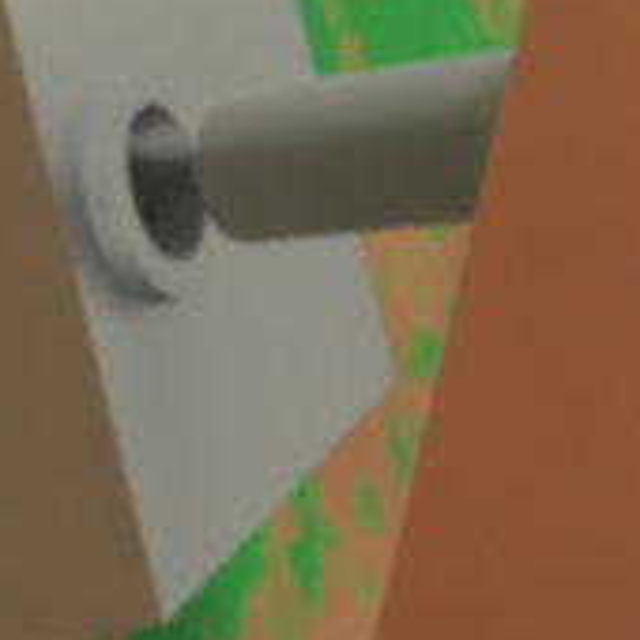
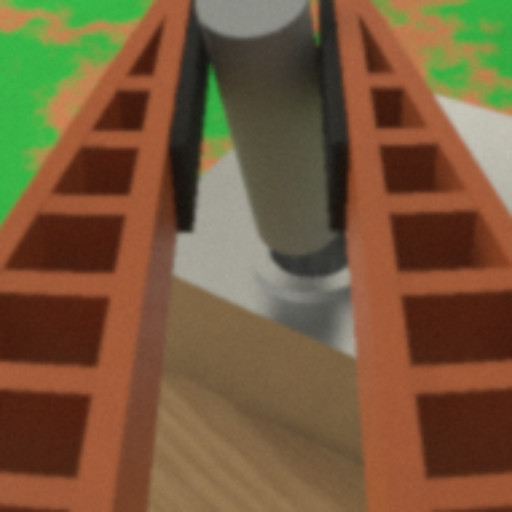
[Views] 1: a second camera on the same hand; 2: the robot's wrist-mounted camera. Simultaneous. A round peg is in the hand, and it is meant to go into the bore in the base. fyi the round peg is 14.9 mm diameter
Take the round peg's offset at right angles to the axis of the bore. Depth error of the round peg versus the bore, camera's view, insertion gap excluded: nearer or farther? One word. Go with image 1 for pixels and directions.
nearer
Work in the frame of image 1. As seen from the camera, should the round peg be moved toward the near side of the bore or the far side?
far
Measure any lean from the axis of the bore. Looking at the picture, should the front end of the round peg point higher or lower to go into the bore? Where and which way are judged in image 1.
lower
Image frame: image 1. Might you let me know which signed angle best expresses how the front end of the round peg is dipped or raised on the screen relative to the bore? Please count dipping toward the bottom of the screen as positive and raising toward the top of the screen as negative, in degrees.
-6°
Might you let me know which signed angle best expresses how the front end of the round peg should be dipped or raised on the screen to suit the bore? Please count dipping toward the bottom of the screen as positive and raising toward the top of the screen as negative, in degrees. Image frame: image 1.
+6°
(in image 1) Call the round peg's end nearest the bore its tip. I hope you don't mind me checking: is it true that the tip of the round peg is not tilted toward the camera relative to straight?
Yes
